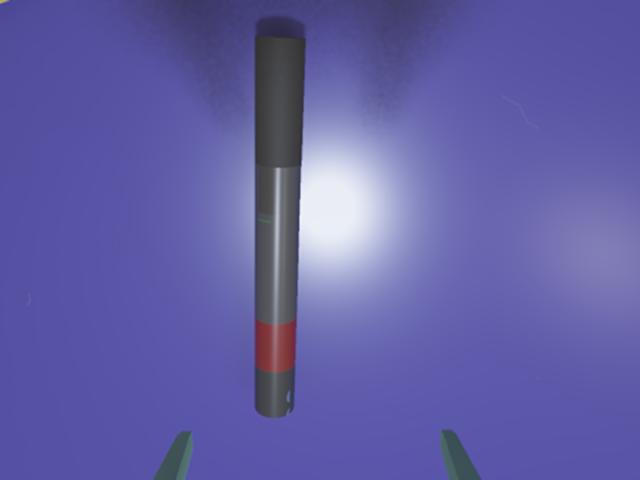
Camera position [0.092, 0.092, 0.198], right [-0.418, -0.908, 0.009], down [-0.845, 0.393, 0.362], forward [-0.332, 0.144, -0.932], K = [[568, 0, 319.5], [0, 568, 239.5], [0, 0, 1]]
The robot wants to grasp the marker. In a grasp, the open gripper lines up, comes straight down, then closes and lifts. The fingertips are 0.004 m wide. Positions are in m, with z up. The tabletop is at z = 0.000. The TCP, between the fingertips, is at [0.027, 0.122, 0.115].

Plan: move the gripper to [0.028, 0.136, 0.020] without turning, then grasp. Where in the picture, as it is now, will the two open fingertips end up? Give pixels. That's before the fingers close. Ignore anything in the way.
[209, 259] and [342, 259]

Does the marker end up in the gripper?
No.

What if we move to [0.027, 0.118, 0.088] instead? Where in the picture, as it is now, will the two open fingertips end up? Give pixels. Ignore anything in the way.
[229, 353] and [430, 351]
